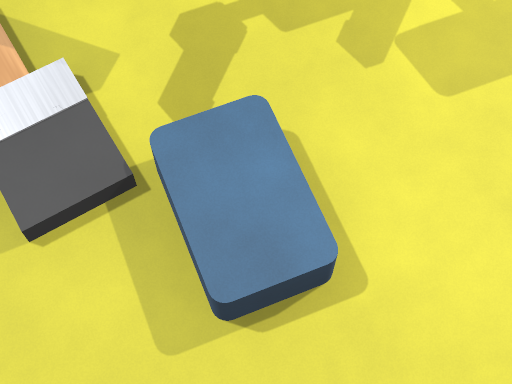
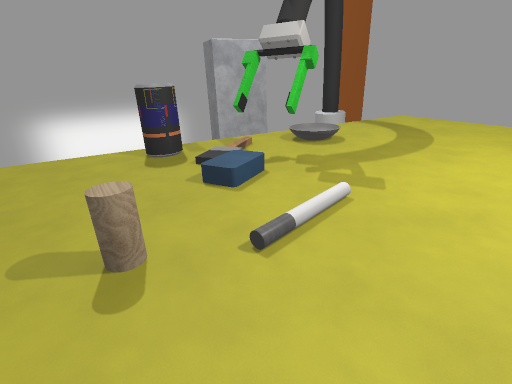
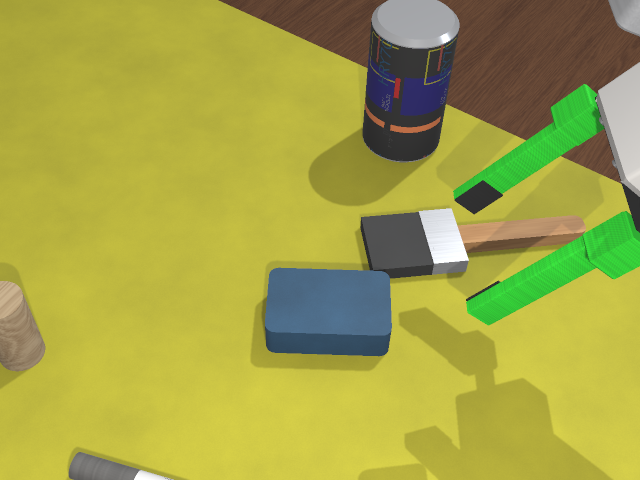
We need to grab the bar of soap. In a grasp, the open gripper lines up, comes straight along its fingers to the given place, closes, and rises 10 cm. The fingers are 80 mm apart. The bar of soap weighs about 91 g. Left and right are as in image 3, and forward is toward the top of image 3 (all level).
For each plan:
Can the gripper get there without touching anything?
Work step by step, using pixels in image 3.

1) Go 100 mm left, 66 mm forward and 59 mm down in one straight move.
Path of the gripper's tip: (470, 254) to (310, 235)
Height above the table: 79 mm to 21 mm
After 111 mm, a finger hits the bar of soap at (344, 290).
Answer: No.
